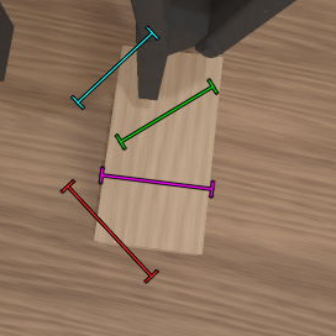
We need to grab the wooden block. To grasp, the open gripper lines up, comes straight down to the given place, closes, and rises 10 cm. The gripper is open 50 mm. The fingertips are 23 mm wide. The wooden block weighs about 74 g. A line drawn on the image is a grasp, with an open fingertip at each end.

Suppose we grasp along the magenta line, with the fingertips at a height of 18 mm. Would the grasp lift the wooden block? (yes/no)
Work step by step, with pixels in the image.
Open fingertips: [101, 175] and [212, 189]
Way in: clear.
The fingers overlap it by 16 mm from their tips.
Width at the pads: 43 mm
Once gripped, the pads press on it head-on.
Weight: about 74 g
Center of mass: [159, 155], 12 mm horizontally from the middle of where it's gripped
The pads can hold that.
Answer: yes
